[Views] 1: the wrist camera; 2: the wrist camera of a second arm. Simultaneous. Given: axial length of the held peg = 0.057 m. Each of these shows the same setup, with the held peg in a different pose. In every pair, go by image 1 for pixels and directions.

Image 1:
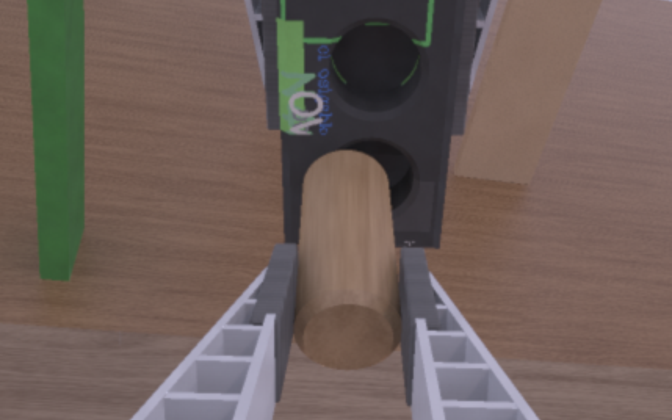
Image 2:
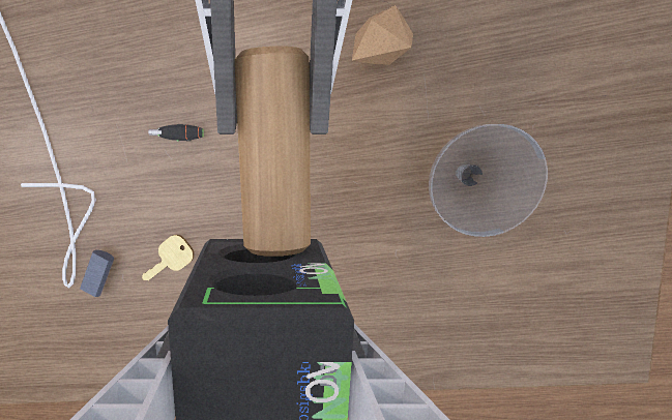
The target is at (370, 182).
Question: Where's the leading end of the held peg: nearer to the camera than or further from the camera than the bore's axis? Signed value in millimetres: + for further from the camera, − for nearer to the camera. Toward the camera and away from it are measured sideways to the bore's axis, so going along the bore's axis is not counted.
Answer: 0.3
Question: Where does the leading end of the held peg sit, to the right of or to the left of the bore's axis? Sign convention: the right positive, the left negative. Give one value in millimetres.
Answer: -6.3

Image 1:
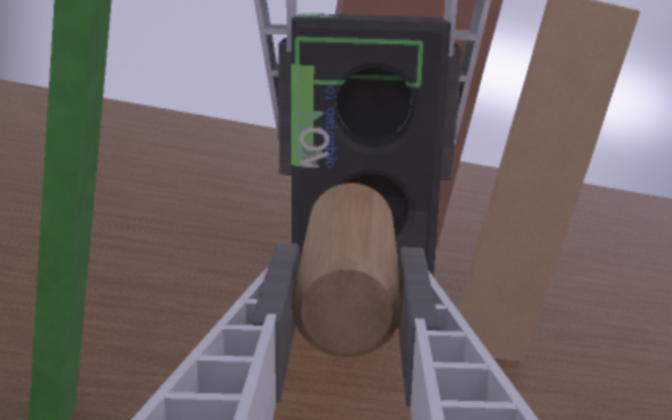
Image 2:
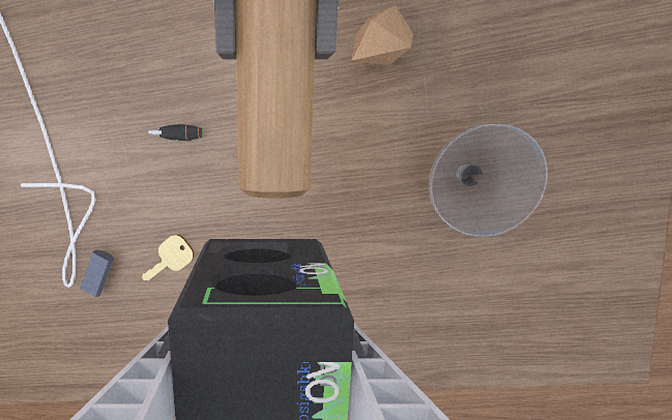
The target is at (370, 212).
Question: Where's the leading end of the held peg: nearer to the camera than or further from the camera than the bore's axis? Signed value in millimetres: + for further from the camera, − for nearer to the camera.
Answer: -3.3
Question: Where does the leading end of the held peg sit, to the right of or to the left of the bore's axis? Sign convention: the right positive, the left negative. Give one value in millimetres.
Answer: -5.2

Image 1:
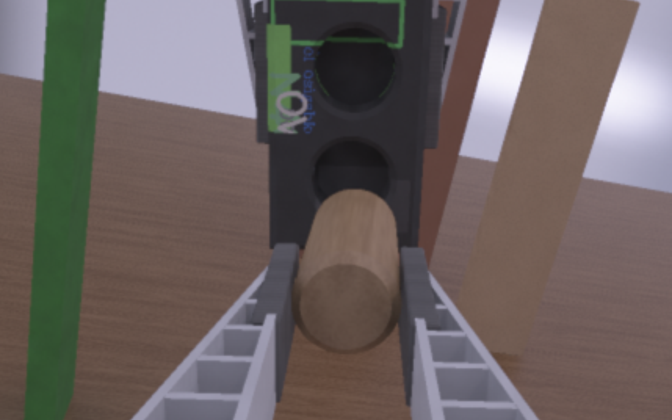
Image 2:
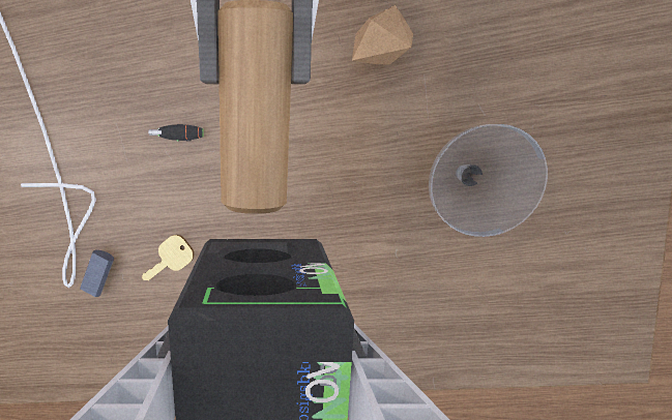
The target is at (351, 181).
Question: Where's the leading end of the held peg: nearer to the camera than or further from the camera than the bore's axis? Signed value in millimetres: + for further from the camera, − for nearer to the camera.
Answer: 9.0
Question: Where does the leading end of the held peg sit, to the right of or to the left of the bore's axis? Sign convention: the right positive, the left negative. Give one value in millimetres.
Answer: 1.5

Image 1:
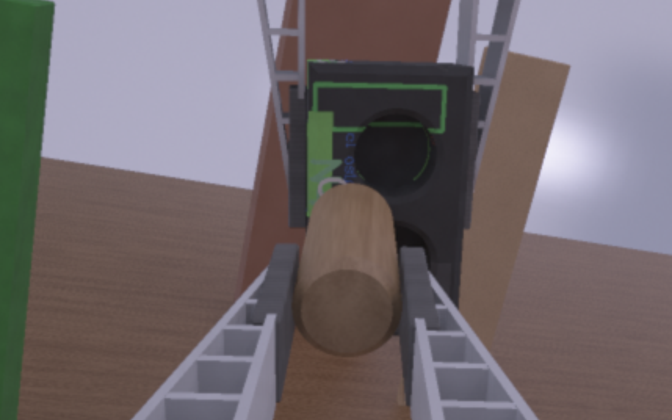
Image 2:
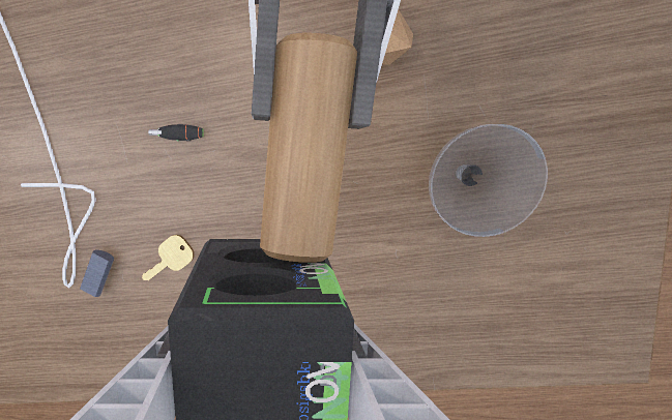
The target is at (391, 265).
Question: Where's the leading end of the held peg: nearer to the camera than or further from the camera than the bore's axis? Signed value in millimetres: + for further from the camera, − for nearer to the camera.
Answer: -15.9
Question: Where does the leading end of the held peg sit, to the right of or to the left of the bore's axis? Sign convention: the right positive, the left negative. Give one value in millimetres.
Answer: -6.1

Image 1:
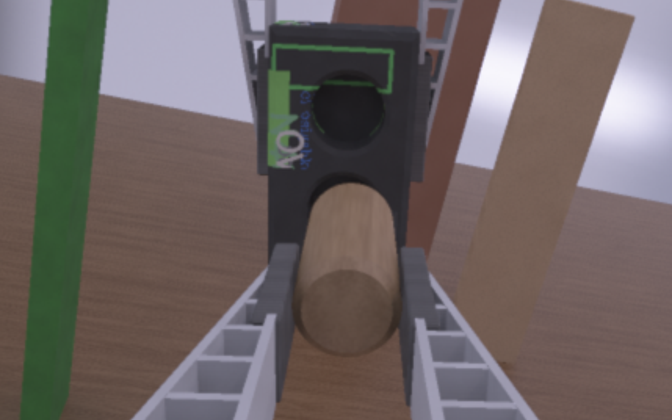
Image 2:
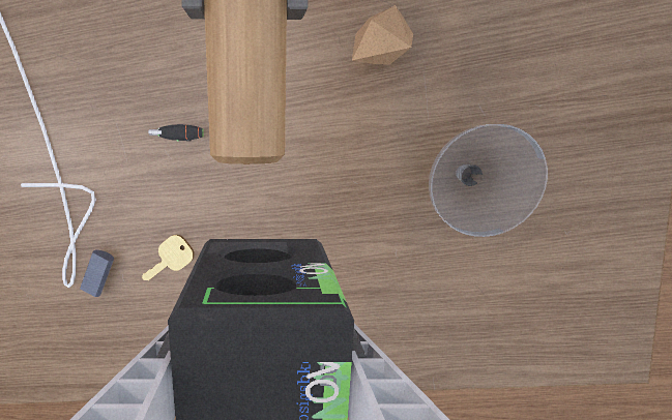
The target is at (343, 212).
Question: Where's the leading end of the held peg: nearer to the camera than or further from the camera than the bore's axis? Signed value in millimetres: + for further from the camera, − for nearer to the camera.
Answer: -6.4
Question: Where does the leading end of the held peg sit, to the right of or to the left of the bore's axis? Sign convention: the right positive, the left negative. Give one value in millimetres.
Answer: 2.4
